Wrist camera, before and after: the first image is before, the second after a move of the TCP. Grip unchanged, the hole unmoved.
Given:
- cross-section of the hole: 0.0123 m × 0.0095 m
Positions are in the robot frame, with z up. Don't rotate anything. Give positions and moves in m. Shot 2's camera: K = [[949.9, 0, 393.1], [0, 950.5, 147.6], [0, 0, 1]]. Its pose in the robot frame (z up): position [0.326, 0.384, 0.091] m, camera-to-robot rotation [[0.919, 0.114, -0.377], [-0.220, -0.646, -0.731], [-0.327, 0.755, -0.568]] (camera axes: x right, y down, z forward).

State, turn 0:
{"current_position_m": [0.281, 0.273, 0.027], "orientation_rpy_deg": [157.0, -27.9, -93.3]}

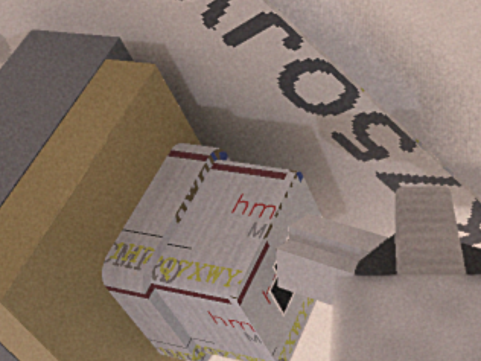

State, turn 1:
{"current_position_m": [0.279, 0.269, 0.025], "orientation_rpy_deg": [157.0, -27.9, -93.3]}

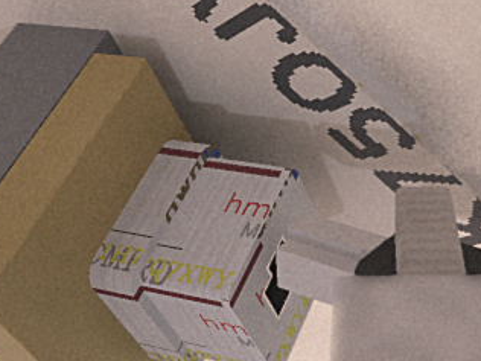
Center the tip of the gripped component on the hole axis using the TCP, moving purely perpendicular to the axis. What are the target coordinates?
[0.279, 0.260, 0.025]
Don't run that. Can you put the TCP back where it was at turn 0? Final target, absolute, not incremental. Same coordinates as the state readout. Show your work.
Now at [0.279, 0.269, 0.025]
Move by [0.002, 0.004, 0.002]
x: 0.279 + 0.002 = 0.281
y: 0.269 + 0.004 = 0.273
z: 0.025 + 0.002 = 0.027
So: [0.281, 0.273, 0.027]
